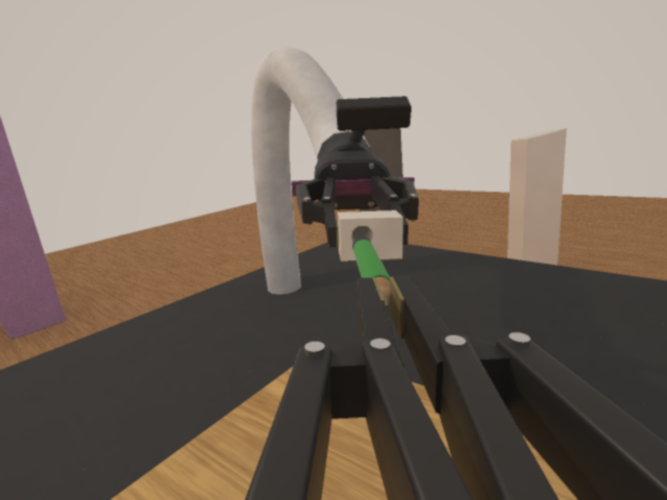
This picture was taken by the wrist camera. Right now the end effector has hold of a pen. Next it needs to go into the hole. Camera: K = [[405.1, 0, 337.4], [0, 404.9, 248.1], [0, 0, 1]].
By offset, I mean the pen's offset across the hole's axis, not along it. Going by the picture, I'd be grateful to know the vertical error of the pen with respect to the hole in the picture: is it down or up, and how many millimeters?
Down, 1.1 mm
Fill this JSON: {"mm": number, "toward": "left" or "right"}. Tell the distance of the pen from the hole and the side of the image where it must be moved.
{"mm": 2.1, "toward": "right"}
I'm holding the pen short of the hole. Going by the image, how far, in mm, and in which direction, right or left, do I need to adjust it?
2.1 mm, right
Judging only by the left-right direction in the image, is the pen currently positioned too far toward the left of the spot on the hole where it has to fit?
Yes
